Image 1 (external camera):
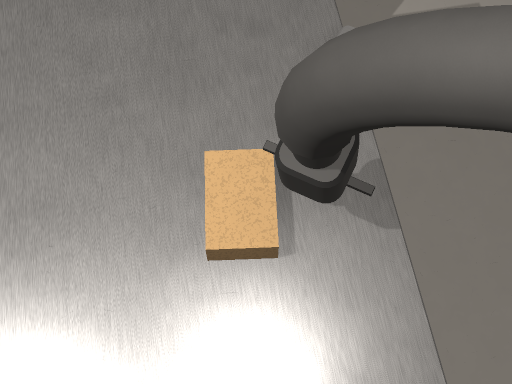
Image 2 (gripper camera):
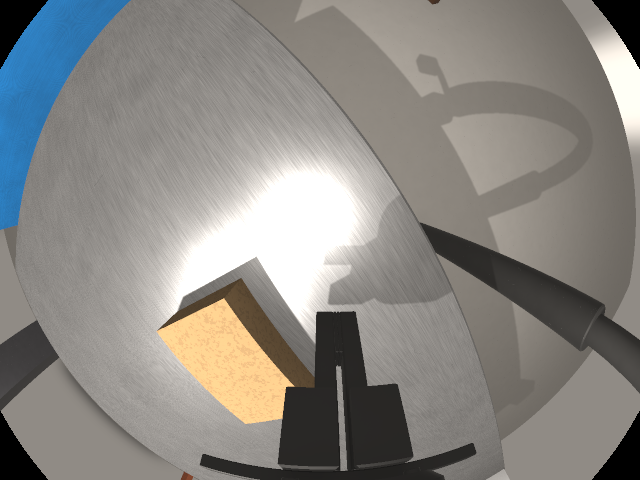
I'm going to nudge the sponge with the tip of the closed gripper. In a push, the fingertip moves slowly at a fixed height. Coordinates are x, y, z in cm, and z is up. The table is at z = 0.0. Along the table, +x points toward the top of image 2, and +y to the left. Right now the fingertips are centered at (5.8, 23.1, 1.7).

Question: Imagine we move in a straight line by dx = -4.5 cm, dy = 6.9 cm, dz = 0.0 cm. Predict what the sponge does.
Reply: It slides along with almost no turn.

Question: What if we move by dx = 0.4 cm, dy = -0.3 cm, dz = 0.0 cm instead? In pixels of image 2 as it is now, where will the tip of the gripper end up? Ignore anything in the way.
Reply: (340, 314)

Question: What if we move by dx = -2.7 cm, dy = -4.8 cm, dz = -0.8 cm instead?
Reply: (401, 341)
